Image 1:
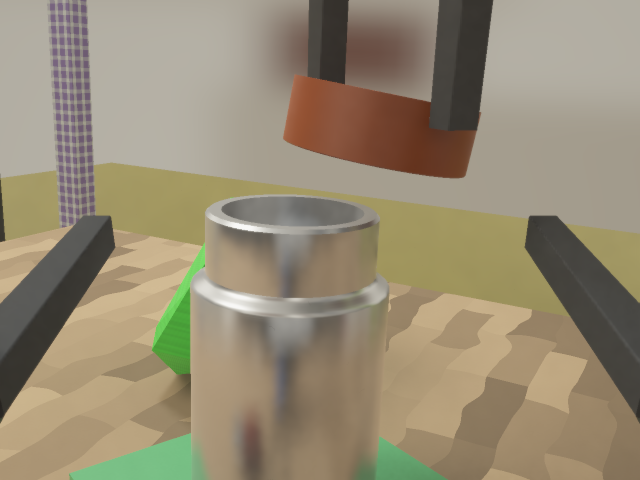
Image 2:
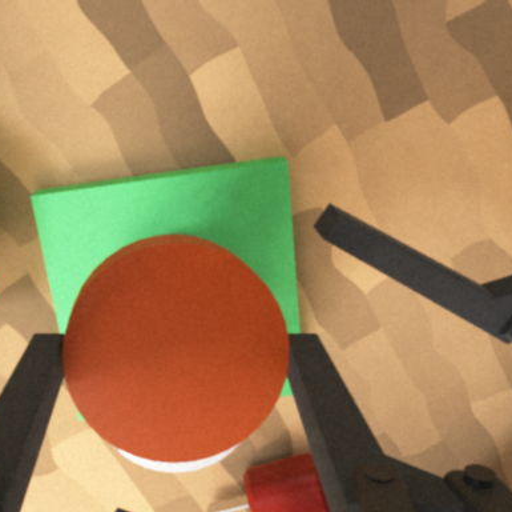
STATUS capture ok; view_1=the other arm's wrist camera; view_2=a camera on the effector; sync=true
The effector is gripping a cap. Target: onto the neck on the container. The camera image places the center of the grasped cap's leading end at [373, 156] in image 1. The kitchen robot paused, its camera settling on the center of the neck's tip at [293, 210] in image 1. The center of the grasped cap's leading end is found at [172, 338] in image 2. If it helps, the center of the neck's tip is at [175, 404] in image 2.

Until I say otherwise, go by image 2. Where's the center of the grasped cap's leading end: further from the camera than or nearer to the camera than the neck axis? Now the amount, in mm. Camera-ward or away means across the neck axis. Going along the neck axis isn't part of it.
nearer, 25 mm

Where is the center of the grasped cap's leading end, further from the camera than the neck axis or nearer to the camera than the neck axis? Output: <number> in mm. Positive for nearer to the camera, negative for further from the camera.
+25

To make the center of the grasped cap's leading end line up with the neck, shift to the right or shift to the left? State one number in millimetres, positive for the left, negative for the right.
-1

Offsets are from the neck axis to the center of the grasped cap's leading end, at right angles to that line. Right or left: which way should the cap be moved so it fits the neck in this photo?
right

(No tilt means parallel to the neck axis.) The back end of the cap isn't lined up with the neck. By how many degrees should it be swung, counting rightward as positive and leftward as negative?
-4°

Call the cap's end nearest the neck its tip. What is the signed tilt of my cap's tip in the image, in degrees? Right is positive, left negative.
-4°

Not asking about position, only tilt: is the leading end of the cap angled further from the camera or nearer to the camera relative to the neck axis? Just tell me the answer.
further

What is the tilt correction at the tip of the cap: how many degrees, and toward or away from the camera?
8° toward the camera
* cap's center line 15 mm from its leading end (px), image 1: [385, 102]
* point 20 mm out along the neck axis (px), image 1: [295, 133]
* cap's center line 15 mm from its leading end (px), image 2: [176, 355]
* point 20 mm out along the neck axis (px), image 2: [175, 441]
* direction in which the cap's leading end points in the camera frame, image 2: [-0.06, -0.28, 0.96]
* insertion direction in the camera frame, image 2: [0.00, -0.41, 0.91]
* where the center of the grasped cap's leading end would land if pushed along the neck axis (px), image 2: [172, 319]
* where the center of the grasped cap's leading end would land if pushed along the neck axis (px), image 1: [370, 203]

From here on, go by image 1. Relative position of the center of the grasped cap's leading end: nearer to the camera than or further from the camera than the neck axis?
further

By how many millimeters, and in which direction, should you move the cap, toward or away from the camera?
14 mm toward the camera
